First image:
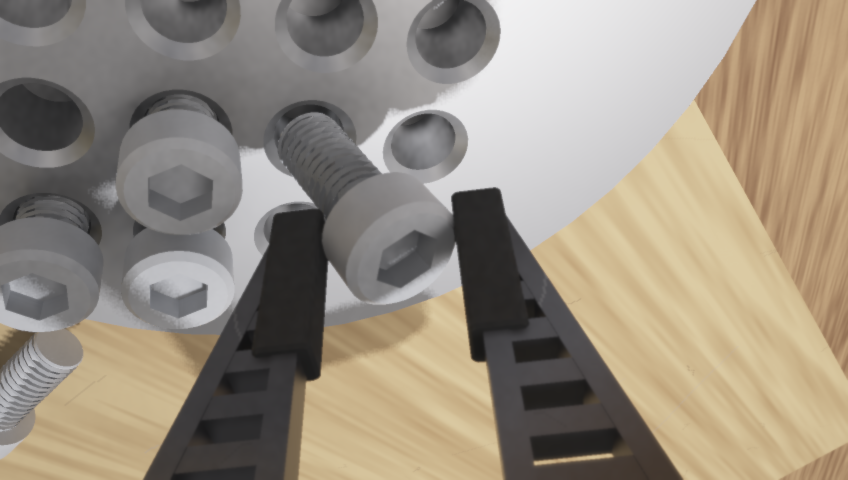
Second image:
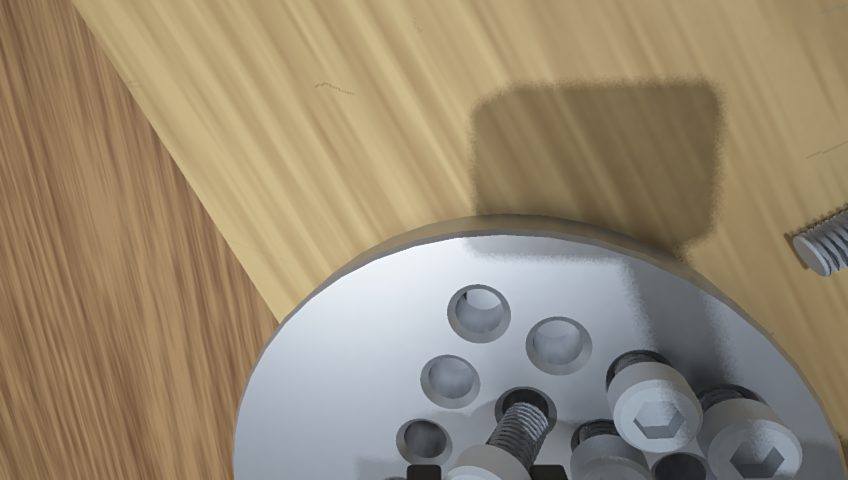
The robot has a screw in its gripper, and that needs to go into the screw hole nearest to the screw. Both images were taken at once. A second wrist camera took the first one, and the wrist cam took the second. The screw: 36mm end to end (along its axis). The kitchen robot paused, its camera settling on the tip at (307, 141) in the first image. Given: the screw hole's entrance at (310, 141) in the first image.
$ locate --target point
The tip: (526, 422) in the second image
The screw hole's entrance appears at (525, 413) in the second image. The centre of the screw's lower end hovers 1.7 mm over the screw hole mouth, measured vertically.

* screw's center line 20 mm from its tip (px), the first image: (358, 201)
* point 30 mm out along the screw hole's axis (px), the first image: (334, 250)
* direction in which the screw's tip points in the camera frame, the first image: [-0.51, -0.57, 0.65]
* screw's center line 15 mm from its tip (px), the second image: (509, 453)
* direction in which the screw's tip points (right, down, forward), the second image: [0.46, -0.19, 0.87]
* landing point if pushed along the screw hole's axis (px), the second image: (526, 418)
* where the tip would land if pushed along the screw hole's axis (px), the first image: (306, 135)
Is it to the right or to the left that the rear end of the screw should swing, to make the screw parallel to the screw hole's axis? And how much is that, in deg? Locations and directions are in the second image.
17° right
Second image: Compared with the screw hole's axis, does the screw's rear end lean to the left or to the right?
left
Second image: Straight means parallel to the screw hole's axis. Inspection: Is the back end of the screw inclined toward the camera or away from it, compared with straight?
The back end is inclined 3° toward the camera.
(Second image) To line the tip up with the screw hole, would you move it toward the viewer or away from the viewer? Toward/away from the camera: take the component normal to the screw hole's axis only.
toward
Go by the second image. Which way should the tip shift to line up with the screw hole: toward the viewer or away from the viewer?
toward
